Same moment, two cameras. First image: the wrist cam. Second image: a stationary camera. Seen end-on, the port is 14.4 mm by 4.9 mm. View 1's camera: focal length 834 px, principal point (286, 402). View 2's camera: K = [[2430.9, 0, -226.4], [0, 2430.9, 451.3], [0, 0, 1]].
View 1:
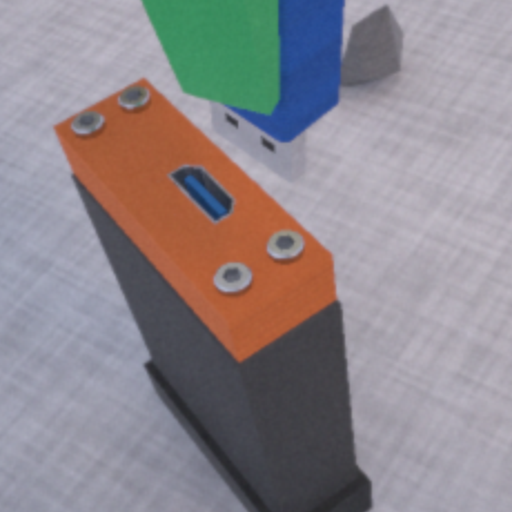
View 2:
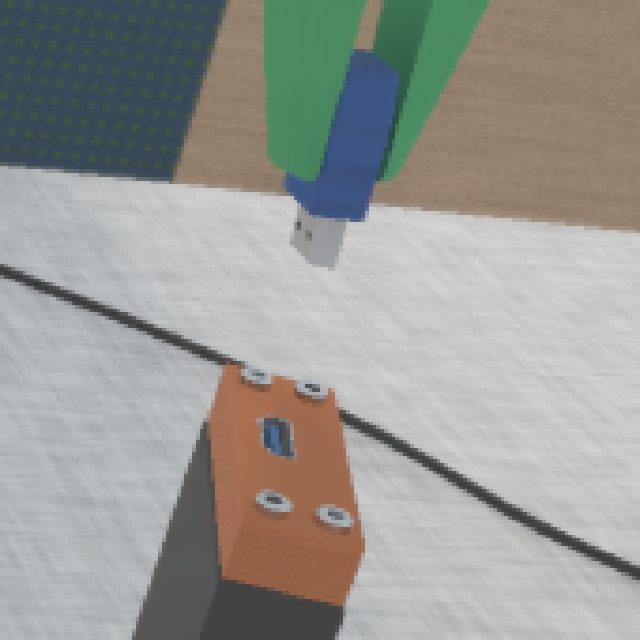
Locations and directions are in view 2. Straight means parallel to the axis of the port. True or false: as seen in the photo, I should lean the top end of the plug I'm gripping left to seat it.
False
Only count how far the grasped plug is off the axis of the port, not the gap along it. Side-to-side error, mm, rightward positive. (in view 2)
-4.6 mm
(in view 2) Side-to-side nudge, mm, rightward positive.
4.6 mm
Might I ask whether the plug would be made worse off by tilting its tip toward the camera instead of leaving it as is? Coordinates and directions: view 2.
Yes
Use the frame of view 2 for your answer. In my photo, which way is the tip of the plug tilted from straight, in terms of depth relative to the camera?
Toward the camera
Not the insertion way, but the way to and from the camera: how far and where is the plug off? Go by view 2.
22.9 mm too far from the camera
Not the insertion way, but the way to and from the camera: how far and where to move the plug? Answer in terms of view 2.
22.9 mm closer to the camera
